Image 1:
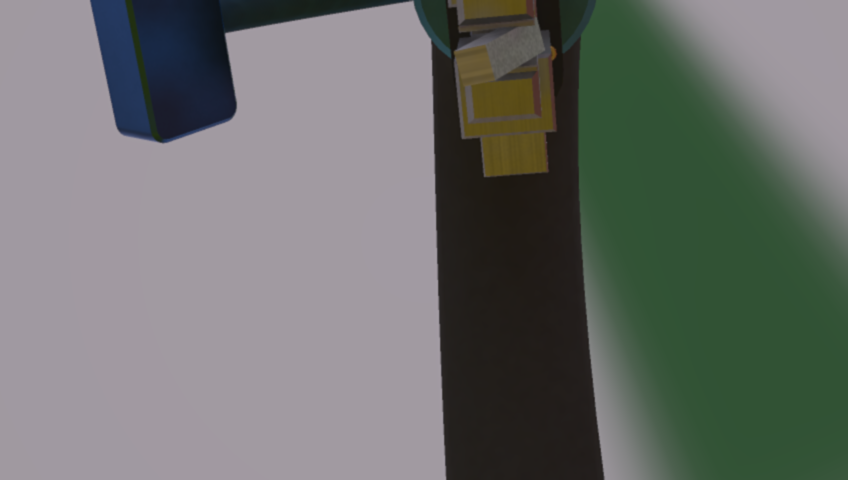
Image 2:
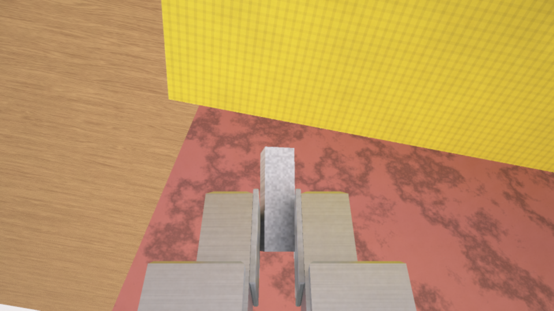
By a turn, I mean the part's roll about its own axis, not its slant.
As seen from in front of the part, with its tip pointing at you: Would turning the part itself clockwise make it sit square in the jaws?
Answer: yes
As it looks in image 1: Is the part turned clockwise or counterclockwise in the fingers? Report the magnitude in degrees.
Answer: 11° counterclockwise
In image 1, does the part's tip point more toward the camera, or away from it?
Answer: toward
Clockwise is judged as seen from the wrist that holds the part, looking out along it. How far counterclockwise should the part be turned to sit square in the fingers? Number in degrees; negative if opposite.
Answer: 11
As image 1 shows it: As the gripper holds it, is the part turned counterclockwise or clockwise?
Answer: counterclockwise
